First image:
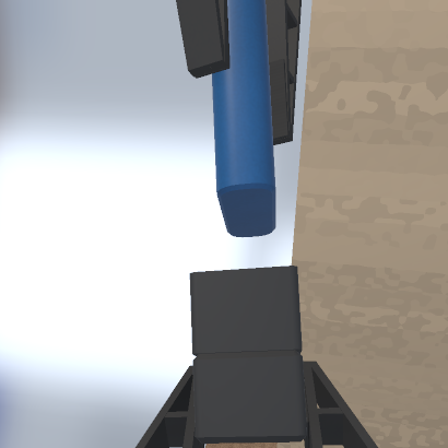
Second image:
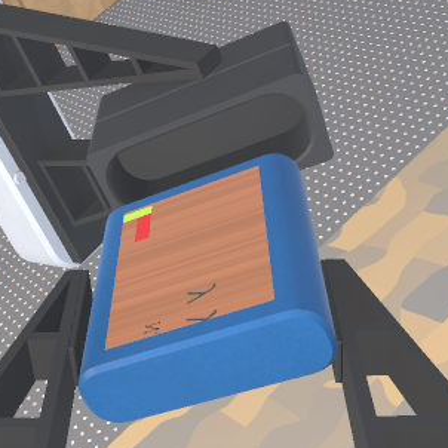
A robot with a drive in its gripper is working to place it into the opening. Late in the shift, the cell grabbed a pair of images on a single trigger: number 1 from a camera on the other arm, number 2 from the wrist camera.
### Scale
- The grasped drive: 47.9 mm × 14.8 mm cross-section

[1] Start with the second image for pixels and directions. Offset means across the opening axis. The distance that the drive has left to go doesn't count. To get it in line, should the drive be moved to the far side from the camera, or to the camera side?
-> To the camera side, 2 mm.
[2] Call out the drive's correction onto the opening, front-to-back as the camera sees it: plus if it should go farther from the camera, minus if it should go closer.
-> -2 mm
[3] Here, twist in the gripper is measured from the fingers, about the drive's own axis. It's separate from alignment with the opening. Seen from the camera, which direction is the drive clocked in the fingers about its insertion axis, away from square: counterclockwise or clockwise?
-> counterclockwise
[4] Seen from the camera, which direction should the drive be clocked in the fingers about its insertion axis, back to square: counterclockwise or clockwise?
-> clockwise
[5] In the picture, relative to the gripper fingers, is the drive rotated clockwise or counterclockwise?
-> It's rotated counterclockwise.
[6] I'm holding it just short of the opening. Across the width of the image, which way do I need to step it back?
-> To the right.
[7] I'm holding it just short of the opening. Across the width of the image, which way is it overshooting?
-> To the left.
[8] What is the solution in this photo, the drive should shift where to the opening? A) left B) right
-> B
